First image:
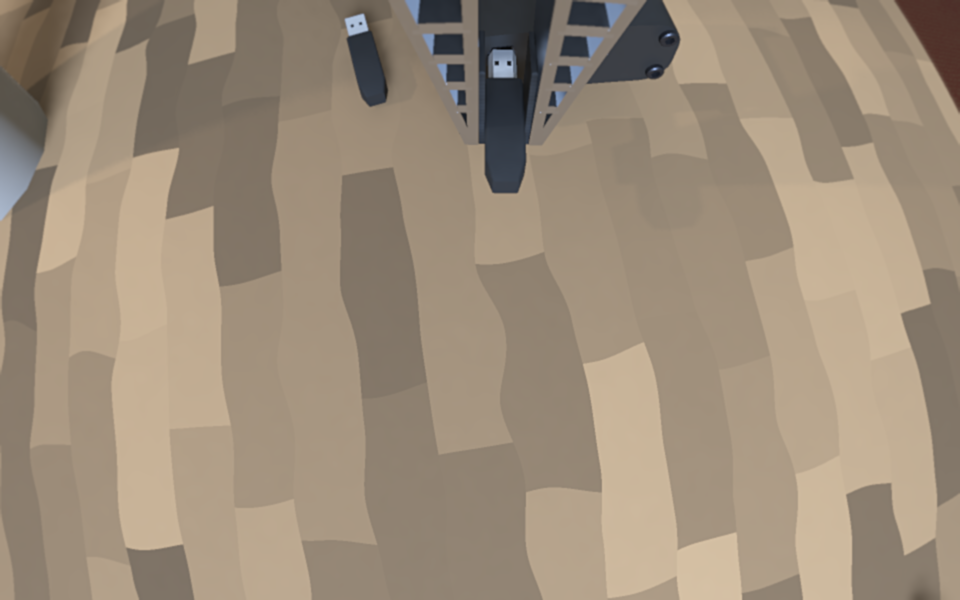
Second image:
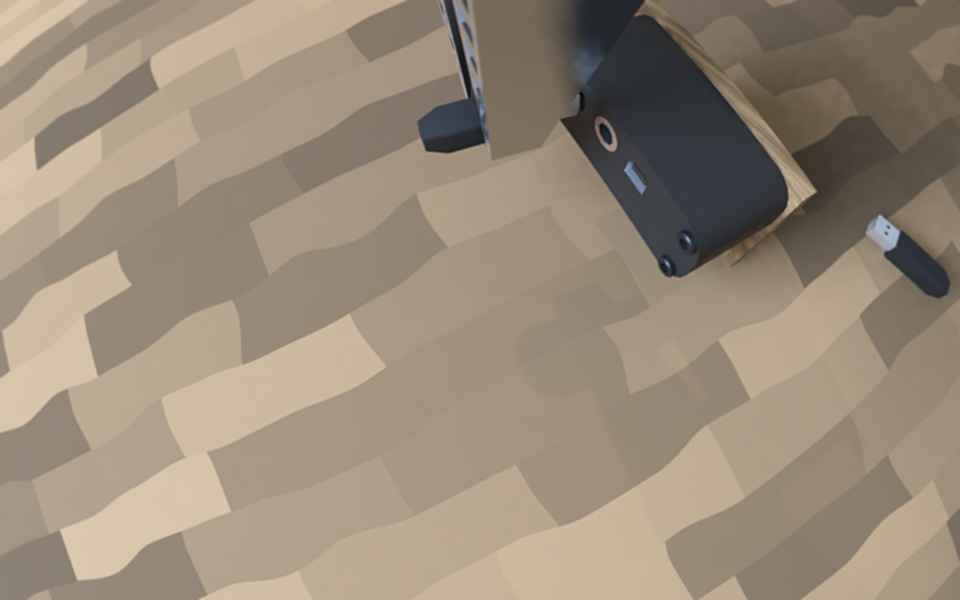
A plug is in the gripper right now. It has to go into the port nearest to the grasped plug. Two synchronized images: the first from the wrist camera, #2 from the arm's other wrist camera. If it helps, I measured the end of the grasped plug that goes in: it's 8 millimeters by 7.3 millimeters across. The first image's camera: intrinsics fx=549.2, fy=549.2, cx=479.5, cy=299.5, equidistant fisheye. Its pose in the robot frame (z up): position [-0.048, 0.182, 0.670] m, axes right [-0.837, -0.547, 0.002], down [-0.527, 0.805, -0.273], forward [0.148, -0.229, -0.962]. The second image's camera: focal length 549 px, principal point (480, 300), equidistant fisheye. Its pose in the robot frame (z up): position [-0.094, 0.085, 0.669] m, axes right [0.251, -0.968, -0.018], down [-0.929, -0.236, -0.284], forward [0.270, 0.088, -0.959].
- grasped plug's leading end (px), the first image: (502, 57)
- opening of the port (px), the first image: (501, 55)
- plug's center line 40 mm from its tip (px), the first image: (505, 171)
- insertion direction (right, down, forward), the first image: [-0.17, -0.95, 0.27]
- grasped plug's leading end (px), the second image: (574, 96)
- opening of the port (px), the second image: (576, 95)
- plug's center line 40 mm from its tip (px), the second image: (438, 131)
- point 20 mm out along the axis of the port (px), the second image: (516, 121)
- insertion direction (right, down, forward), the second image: [0.88, -0.46, 0.12]
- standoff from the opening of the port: 0.8 mm
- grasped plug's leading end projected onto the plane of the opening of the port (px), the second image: (576, 95)
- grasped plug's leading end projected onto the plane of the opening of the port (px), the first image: (501, 55)
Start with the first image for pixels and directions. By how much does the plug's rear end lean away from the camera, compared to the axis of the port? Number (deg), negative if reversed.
-3
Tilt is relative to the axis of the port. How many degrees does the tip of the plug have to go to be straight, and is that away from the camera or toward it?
3°, toward the camera
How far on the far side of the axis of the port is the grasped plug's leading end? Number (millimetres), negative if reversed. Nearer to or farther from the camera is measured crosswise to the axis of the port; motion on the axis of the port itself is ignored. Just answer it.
0.0
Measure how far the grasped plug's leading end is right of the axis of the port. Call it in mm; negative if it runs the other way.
0.0
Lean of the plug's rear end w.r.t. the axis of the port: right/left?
left
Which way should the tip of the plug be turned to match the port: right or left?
Left
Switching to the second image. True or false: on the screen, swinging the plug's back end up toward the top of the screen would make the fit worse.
True
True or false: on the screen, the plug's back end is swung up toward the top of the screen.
True
